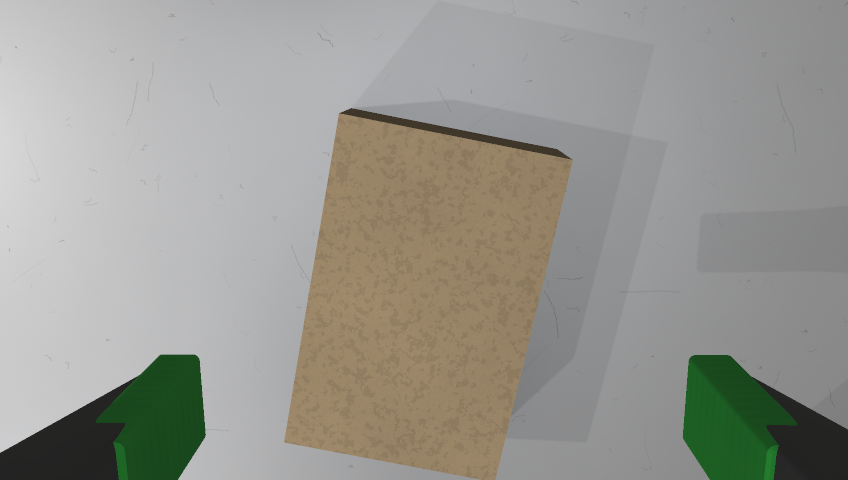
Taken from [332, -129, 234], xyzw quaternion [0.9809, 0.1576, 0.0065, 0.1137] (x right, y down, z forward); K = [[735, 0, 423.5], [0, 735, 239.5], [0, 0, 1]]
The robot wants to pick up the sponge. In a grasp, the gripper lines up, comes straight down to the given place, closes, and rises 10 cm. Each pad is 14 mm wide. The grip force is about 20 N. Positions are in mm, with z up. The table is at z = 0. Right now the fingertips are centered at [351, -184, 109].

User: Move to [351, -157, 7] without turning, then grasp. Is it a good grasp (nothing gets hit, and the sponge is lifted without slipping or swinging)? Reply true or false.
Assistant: true
